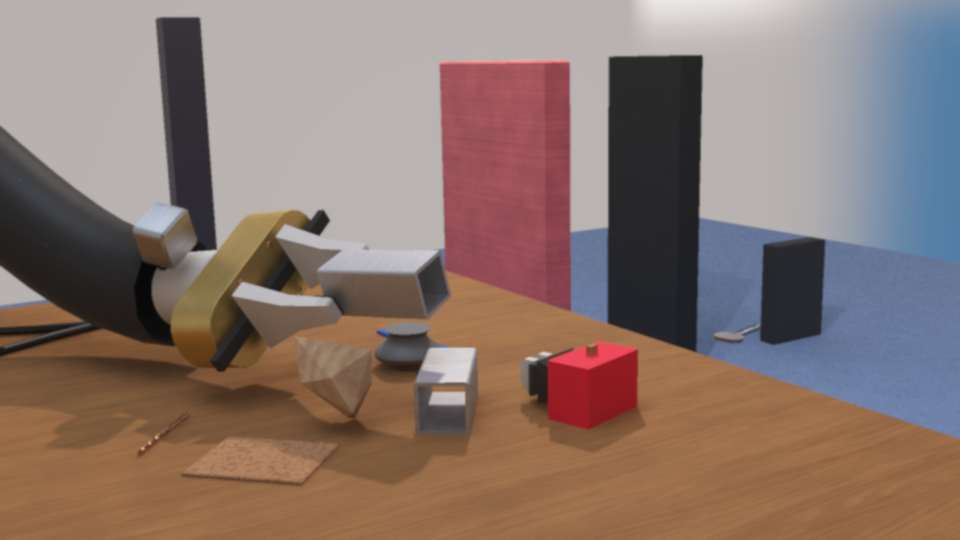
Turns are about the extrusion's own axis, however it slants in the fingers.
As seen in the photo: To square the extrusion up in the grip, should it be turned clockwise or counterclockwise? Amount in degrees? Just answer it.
17° counterclockwise
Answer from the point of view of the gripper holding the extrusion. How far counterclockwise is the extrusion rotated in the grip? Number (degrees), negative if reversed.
17
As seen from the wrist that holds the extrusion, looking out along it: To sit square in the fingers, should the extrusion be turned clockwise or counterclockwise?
Clockwise
